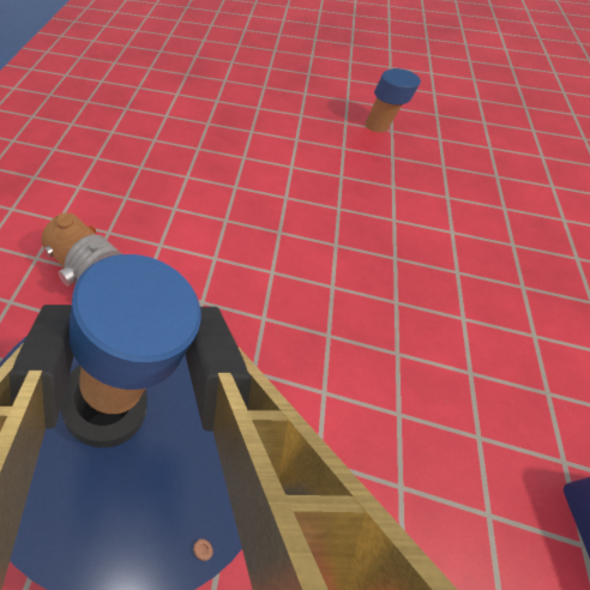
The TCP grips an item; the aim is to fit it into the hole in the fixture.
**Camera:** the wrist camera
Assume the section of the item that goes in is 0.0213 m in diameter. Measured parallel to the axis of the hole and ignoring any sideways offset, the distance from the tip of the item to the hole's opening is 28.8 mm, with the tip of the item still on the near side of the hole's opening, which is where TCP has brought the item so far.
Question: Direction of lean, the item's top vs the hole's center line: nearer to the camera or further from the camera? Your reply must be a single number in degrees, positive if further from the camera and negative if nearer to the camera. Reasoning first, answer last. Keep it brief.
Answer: Bottom at (111, 383)
30 mm back along its center line: (127, 333)
If it were straight, that would be at (107, 332)
The difference has a component of 2.1 px nearer to the camera
At about 3.39 px/mm, that's 2.1 / 3.39 = 0.6 mm
Its top leans asin(0.6 / 30) = 1° that way, so its bottom points further from the camera
So: -1

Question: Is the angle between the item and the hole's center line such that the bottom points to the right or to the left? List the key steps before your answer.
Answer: Bottom at (111, 383)
30 mm back along its center line: (127, 333)
If it were straight, that would be at (107, 332)
The difference has a component of 19.7 px to the right
At about 3.95 px/mm, that's 19.7 / 3.95 = 5.0 mm
Its top leans asin(5.0 / 30) = 10° that way, so its bottom points to the left
So: Left

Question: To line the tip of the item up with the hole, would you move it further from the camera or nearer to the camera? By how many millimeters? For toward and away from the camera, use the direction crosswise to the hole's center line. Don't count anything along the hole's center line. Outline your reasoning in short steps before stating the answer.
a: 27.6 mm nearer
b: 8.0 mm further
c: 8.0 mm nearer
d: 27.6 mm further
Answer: Bottom at (111, 383), hole at (103, 397)
Gap along the axis ≈ 28.8 mm
Pushed straight in, it lands at (113, 416)
Its miss has a component of 20.6 px nearer to the camera
Scale that way ≈ 2.59 px/mm
Offset = 20.6 / 2.59 = 8.0 mm
So: b
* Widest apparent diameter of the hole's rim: 58 px
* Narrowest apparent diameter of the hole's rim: 54 px
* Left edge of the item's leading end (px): (79, 384)
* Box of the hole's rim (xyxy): [74, 370, 132, 425]
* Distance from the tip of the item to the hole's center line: 8.6 mm
